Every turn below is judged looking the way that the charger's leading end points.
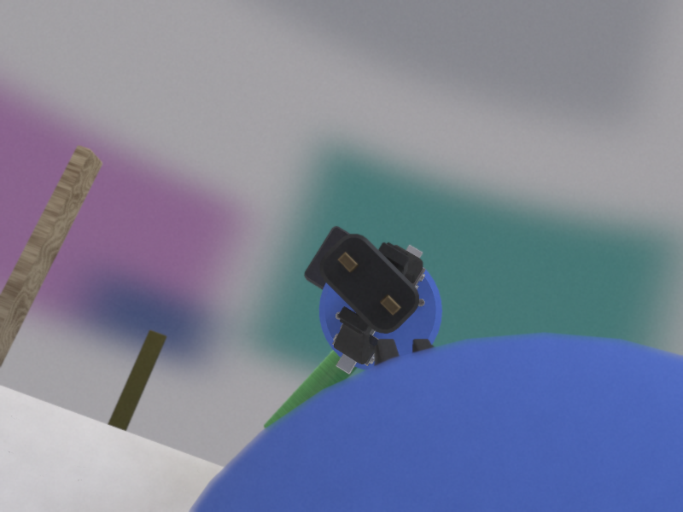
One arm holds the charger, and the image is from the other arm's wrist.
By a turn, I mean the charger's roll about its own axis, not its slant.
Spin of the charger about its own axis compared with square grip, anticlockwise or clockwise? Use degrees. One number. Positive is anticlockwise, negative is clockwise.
+13.8
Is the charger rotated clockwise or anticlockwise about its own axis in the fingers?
Anticlockwise
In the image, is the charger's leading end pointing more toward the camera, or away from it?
Toward
